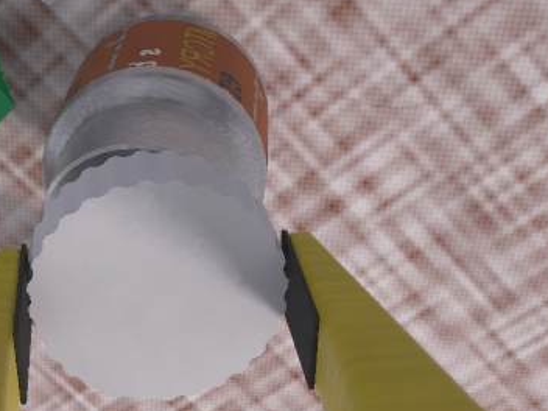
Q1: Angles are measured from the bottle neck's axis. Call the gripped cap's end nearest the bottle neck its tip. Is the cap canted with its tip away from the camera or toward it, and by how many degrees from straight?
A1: Tip away from the camera, 3°

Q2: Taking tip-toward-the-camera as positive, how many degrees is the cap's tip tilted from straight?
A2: -3 degrees

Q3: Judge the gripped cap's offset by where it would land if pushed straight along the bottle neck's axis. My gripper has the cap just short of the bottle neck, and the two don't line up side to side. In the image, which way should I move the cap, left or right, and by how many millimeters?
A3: Left, 3.7 mm

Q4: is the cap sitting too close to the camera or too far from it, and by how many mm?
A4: too close to the camera, 3.4 mm

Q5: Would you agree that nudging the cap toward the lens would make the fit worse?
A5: Yes

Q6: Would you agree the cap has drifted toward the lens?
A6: Yes

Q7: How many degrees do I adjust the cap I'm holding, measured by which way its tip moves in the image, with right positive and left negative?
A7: 9°

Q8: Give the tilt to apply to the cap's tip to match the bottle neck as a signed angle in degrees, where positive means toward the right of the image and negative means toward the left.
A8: +9°

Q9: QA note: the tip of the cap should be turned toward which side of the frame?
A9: Right
